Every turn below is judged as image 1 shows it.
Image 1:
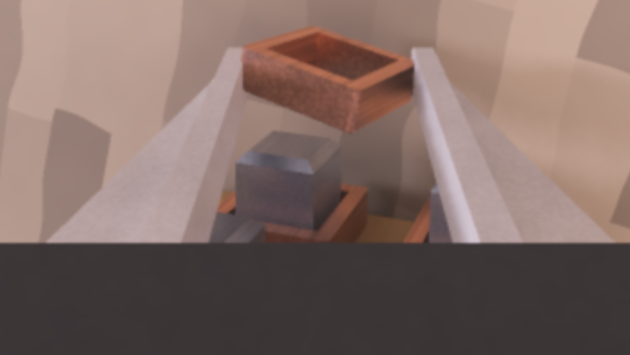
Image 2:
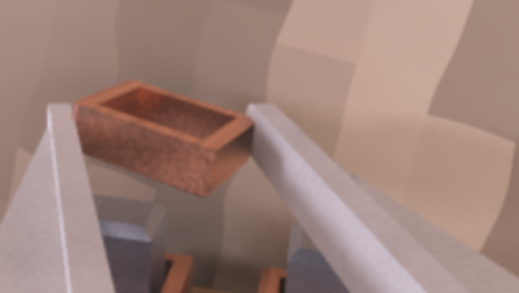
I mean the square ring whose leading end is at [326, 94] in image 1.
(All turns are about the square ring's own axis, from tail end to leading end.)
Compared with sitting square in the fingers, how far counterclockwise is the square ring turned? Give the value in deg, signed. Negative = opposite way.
-31
